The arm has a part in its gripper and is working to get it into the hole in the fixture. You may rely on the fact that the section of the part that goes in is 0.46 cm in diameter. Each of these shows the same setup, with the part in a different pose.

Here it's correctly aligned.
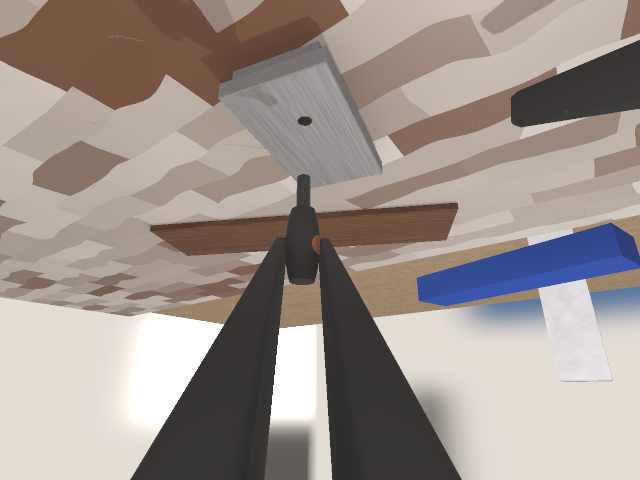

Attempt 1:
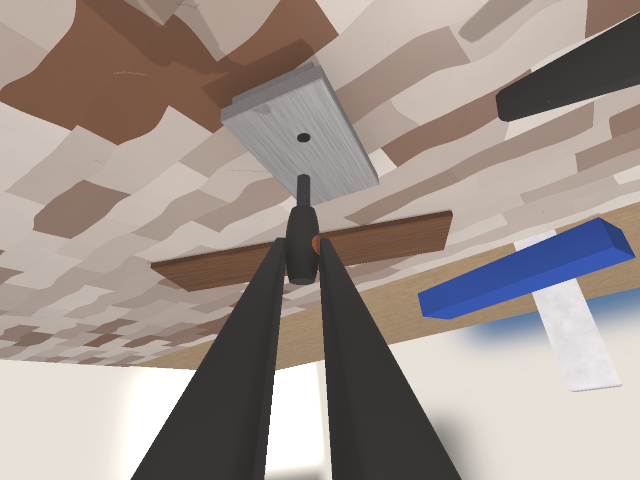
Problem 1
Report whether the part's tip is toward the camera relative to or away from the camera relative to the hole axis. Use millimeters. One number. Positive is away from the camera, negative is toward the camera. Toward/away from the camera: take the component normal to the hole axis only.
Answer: -5.8
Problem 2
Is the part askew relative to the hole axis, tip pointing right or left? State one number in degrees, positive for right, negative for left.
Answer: 5.8
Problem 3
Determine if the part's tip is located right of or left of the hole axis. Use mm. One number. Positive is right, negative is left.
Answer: -1.4
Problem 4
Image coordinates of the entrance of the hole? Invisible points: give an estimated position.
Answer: [303, 137]
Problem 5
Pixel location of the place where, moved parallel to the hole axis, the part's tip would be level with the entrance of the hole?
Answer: [298, 127]

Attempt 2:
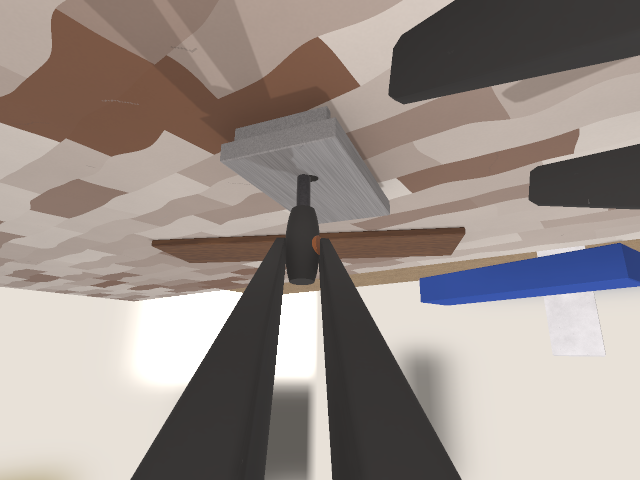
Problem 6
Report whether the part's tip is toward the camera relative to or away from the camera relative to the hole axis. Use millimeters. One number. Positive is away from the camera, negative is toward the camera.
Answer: -2.2
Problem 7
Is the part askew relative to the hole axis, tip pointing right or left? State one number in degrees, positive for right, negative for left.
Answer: -0.4
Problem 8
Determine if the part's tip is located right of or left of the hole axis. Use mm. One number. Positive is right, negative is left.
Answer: -2.5
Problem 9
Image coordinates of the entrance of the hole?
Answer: [310, 178]
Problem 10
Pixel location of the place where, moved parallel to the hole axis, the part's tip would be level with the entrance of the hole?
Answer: [303, 175]

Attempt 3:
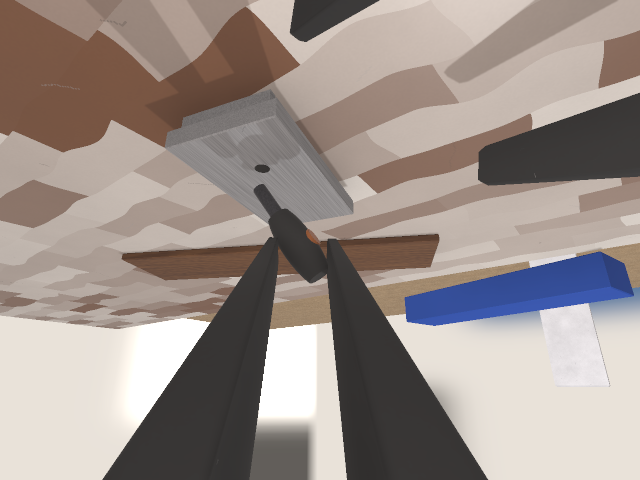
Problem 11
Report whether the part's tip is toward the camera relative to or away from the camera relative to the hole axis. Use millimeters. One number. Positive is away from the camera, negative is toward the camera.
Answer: 1.6
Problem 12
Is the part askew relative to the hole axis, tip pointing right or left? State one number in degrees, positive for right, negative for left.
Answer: -33.3
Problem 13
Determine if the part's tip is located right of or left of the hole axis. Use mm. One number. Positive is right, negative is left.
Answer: -0.6
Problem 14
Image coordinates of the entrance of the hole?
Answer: [262, 168]
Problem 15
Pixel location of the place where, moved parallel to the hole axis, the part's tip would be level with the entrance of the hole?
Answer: [260, 171]

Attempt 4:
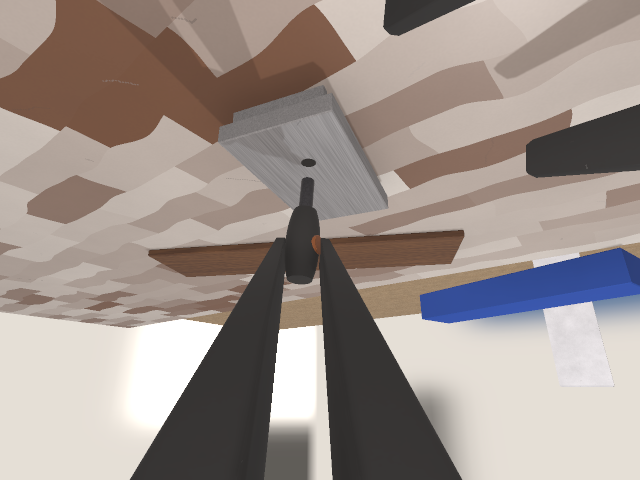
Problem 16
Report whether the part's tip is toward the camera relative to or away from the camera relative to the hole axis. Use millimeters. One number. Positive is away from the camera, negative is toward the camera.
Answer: 1.8
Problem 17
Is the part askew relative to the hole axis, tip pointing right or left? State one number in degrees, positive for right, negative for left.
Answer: 3.4
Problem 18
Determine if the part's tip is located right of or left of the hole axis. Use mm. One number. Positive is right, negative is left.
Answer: -0.1
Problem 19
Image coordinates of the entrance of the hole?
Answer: [308, 162]
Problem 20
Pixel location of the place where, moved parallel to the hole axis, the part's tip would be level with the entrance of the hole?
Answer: [308, 165]

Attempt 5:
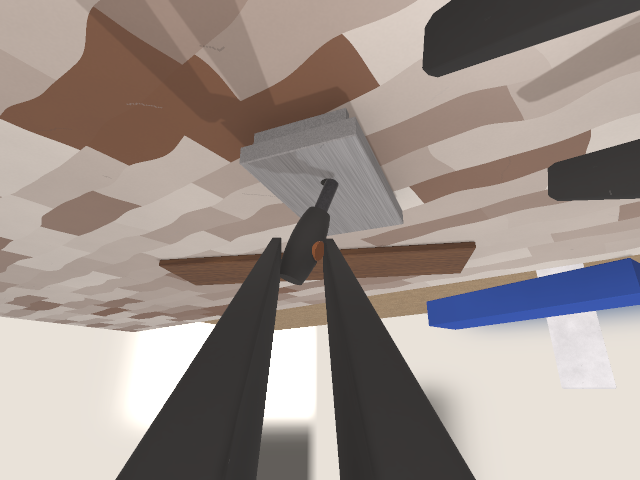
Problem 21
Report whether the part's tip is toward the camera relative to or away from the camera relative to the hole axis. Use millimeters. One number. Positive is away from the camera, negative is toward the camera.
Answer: -3.6
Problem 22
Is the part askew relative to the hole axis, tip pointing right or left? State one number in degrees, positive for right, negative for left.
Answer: 21.3
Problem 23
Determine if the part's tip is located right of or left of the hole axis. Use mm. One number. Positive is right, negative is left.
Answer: 1.5
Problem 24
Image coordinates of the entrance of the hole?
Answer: [328, 182]
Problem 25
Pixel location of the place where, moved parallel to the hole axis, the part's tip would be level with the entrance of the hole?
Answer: [332, 177]

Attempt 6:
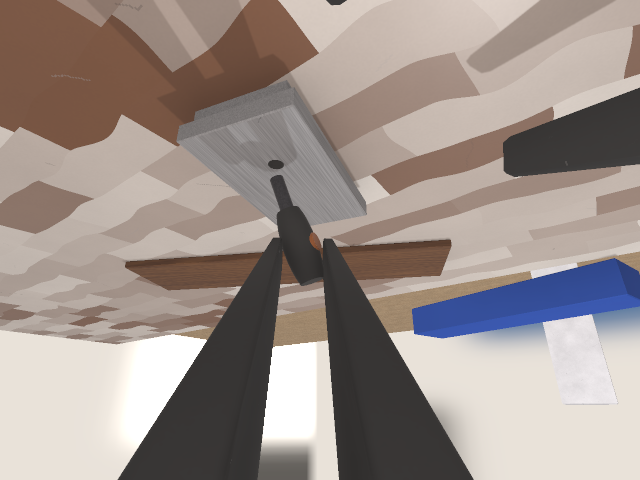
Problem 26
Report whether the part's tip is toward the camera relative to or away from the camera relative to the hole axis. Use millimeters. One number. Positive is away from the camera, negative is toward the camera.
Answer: 3.2
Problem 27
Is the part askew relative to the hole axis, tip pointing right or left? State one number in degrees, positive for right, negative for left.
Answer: -20.3
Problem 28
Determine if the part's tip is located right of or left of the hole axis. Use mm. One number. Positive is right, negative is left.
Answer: 0.4
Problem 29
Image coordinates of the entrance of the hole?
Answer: [275, 164]
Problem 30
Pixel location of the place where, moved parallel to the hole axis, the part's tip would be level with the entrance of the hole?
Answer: [276, 170]

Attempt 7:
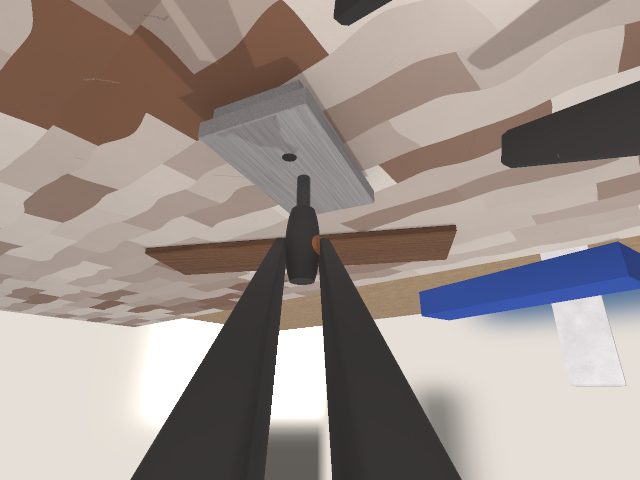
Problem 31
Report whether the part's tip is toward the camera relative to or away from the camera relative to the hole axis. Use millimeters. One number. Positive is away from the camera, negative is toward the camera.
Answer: -1.2
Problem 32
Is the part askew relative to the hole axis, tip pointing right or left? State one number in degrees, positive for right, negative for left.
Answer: 0.0
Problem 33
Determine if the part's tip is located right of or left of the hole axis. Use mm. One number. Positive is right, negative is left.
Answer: 5.2
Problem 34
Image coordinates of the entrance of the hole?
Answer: [289, 157]
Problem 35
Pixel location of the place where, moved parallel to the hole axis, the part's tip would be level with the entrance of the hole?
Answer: [304, 156]
